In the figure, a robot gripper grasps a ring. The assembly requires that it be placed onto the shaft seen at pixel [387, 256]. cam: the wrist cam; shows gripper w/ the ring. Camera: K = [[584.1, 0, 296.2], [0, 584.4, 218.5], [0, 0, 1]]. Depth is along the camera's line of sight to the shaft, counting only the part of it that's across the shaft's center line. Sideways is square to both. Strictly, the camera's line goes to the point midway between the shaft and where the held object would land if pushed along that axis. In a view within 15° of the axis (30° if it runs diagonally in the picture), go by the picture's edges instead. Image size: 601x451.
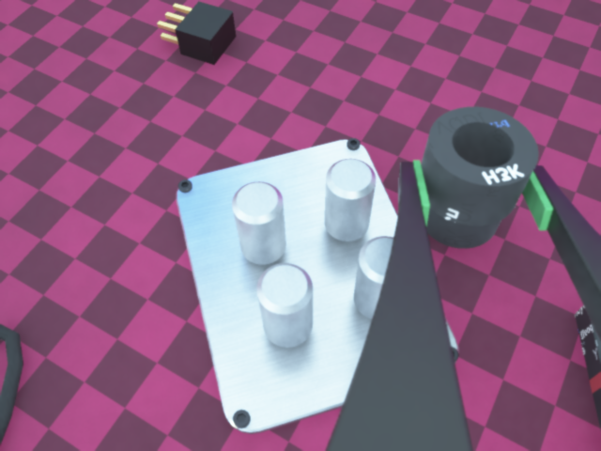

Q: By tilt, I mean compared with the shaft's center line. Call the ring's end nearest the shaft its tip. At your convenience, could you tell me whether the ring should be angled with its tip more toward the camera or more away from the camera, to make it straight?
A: Away
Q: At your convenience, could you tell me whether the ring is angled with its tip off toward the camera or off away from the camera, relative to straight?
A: Toward
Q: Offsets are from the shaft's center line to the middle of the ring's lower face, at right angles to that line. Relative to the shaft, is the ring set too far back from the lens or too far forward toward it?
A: Too far back from the lens, 31 mm.
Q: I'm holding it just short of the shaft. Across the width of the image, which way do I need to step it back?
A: To the left.
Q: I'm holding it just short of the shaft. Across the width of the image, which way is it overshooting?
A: To the right.
